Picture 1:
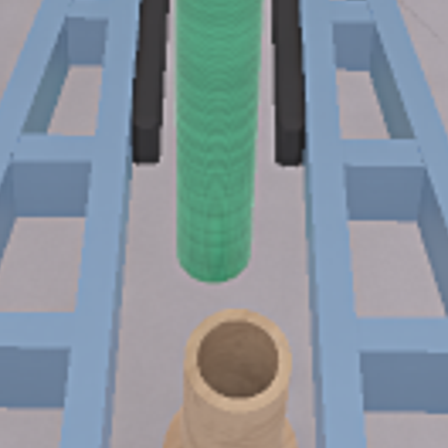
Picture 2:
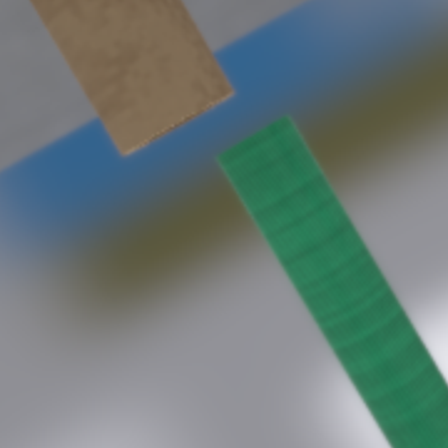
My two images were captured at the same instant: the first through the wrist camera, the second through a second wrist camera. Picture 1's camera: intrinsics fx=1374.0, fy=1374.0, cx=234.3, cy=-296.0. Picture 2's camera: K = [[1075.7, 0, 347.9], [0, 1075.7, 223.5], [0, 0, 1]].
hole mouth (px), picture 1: (238, 358)
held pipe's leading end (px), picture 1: (213, 248)
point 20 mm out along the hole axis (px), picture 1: (247, 243)
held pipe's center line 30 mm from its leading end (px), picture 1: (218, 64)
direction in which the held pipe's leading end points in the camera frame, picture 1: [-0.02, 0.82, 0.58]
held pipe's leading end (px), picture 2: (251, 135)
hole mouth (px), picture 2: (178, 124)
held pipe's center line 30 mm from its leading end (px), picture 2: (408, 398)
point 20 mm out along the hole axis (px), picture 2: (293, 320)
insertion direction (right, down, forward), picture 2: [-0.49, -0.86, -0.12]
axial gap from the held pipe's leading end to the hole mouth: 0.4 cm
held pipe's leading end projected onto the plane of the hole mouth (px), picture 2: (230, 99)
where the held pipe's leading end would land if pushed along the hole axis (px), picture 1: (212, 270)
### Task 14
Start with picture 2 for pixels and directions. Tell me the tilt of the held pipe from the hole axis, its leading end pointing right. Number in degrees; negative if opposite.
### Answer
-1
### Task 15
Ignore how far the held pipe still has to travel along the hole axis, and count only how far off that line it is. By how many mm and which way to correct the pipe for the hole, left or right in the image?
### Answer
5 mm left
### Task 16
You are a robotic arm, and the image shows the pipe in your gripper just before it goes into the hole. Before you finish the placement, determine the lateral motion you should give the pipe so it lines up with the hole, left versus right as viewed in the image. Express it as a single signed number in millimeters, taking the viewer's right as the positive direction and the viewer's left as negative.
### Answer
-5 mm
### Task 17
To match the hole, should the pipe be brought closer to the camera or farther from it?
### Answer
Closer
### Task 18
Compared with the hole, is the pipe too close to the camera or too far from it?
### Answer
Too far
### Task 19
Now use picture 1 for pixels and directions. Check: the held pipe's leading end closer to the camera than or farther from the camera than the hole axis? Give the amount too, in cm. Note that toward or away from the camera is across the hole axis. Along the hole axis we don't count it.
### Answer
farther, 1.0 cm
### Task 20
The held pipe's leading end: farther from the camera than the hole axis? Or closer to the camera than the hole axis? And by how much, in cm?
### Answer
farther, 1.0 cm
